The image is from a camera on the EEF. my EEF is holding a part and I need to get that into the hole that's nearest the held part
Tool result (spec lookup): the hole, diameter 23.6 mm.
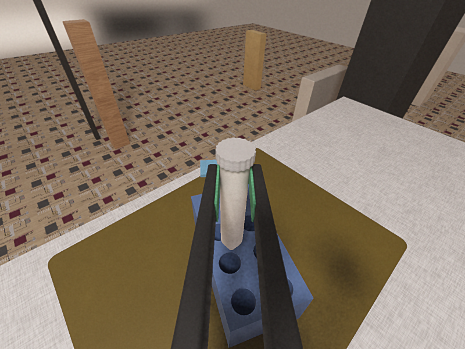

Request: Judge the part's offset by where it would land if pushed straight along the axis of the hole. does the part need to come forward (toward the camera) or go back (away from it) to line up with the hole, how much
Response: forward, 3.3 mm
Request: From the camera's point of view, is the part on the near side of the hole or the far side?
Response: The far side.
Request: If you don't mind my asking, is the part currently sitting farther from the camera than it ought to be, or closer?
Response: farther
